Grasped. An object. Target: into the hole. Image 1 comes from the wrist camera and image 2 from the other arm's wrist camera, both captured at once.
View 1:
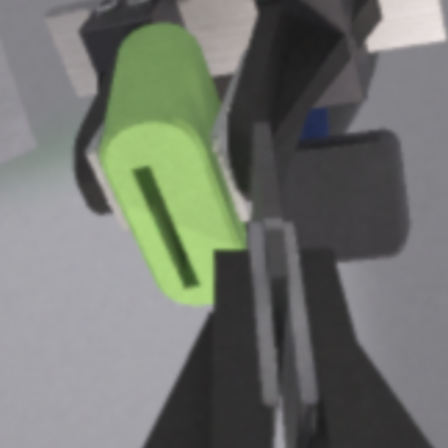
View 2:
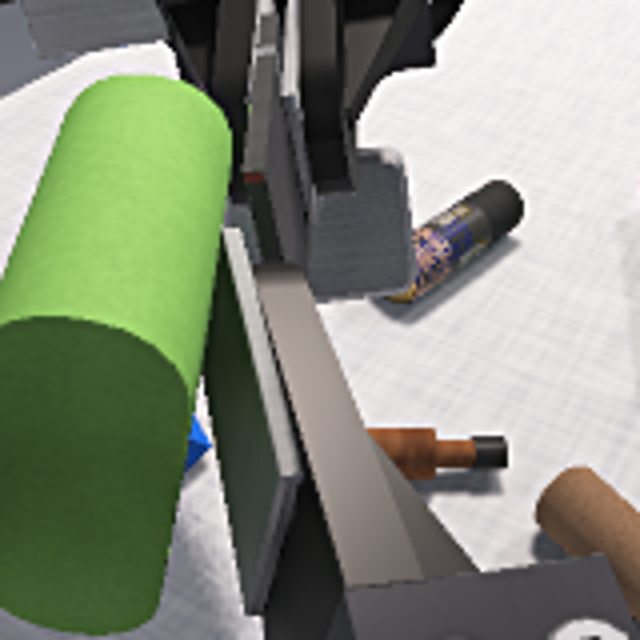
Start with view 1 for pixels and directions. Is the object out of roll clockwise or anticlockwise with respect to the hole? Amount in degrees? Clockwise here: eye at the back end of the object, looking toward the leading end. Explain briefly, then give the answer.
Across its leading end, its midline runs from x=251, y=191 to x=265, y=191
Matched to the hole, that would run from x=251, y=192 to x=265, y=189
So it's rolled about 17° clockwise
=> clockwise, 17 degrees
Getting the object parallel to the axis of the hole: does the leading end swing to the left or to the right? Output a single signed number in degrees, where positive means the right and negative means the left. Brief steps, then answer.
Leading end at x=258, y=191
10 mm back along its center line: x=262, y=233
If it were straight, that would be at x=263, y=233
The difference has a component of 0.5 px to the left
At about 7.24 px/mm, that's 0.5 / 7.24 = 0.1 mm
Its back end leans asin(0.1 / 10) = 1° that way, so its leading end points to the right
=> -1
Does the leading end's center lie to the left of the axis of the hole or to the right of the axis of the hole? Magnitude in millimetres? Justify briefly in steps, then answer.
Leading end at x=258, y=191, hole at x=167, y=231
Gap along the axis ≈ 0.4 mm
Pushed straight in, it lands at x=258, y=189
Its miss has a component of 92.3 px to the right
Scale that way ≈ 6.63 px/mm
Offset = 92.3 / 6.63 = 13.9 mm
=> right, 13.9 mm
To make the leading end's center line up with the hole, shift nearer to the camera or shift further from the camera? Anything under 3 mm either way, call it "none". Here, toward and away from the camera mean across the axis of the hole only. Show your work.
View 1: leading end at x=258, y=191, hole at x=167, y=231
View 2: leading end at x=275, y=272, hole at x=119, y=226
Let g be the gap along the axis, d the offset away from view 1's camera, and s the offset to the right in view 1
s ≈ 13.9 mm
In view 1 it looks -6.5 mm out along the axis: 0.62 g + 0.78 d - 0.07 s = -6.5
In view 2 it looks 15.7 mm across the axis (right is positive): -0.42 d + 0.91 s = 15.7
Solving: g = 0.2 mm, d = -7.3 mm
=> further
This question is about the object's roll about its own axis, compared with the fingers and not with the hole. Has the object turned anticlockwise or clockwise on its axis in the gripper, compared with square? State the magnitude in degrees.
0 degrees
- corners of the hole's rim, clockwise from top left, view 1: x=131, y=170, x=149, y=165, x=200, y=285, x=184, y=289
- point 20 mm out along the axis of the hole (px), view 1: x=163, y=323
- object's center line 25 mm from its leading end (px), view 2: x=285, y=132
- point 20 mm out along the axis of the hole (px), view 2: x=149, y=116
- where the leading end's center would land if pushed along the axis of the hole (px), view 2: x=274, y=275
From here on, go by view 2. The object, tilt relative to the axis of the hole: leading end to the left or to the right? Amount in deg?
0 degrees
